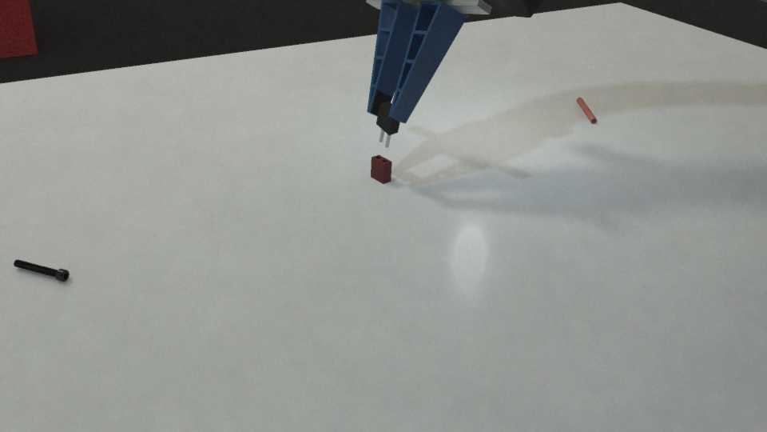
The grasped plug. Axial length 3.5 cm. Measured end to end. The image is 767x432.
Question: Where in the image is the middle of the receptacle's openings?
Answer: (381, 159)
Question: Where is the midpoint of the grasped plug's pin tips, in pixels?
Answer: (383, 143)
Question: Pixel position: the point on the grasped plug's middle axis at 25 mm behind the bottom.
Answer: (388, 118)
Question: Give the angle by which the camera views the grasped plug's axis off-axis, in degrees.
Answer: 54 degrees
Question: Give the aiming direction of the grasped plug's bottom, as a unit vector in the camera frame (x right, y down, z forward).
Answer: [-0.16, 0.73, 0.66]
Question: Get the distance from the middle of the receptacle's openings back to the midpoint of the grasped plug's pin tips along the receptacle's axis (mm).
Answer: 13 mm
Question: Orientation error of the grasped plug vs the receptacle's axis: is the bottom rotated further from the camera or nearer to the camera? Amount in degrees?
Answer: further, 12 degrees
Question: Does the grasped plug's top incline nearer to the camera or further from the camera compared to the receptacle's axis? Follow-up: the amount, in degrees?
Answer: nearer, 12 degrees
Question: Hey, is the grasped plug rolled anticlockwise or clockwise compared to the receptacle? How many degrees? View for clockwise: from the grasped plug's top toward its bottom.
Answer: Hard to tell from this view: probably between 31 degrees clockwise and 3 degrees anticlockwise. I'd look again from closer, or from another side.
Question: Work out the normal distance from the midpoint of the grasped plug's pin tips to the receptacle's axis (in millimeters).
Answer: 2 mm
